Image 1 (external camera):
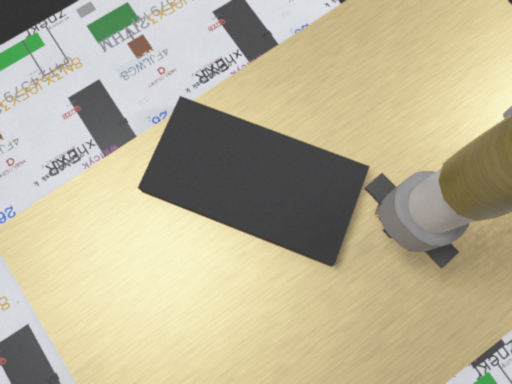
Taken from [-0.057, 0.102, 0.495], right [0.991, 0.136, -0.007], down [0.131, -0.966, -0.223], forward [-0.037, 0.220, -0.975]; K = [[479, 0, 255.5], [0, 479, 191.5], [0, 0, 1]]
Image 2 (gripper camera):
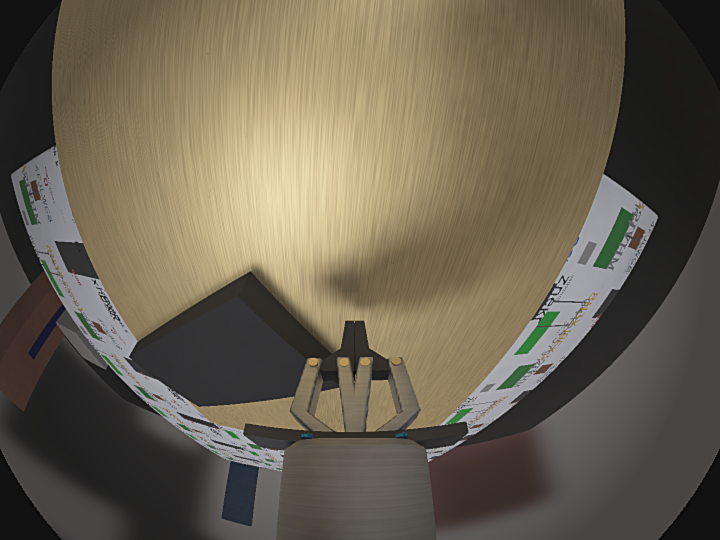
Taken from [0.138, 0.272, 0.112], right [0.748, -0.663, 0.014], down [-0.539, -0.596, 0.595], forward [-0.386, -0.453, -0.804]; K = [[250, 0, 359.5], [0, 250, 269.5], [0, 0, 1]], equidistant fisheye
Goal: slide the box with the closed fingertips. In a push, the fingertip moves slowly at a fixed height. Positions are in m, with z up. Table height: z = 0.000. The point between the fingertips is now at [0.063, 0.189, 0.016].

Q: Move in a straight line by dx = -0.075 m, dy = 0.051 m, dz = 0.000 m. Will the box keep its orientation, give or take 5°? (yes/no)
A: no

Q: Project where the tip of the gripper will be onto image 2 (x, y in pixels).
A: [223, 333]

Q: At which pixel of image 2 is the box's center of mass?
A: [212, 365]

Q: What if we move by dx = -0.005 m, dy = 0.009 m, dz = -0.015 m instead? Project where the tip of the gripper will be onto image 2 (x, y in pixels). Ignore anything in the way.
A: [339, 305]

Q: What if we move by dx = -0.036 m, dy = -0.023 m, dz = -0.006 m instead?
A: [340, 356]
